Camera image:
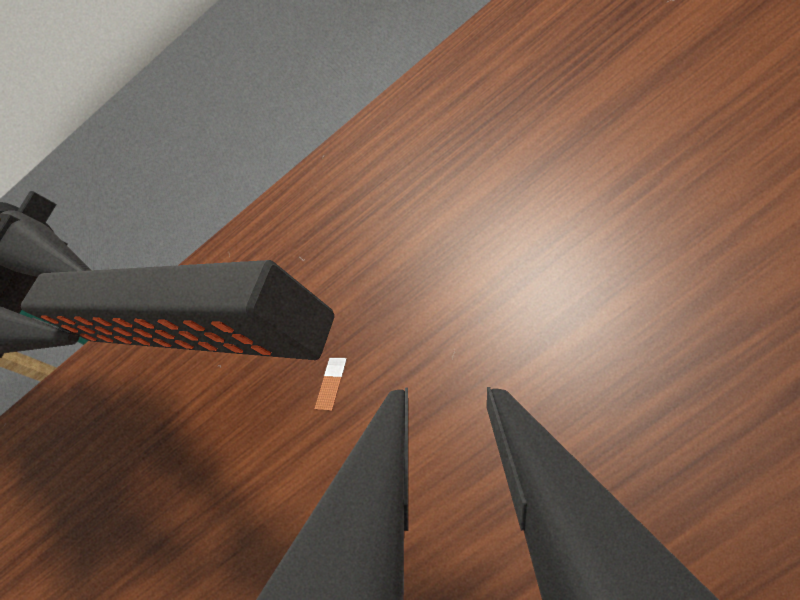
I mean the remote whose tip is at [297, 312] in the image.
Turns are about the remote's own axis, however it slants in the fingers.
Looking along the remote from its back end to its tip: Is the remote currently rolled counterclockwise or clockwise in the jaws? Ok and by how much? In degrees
counterclockwise, 4.4°
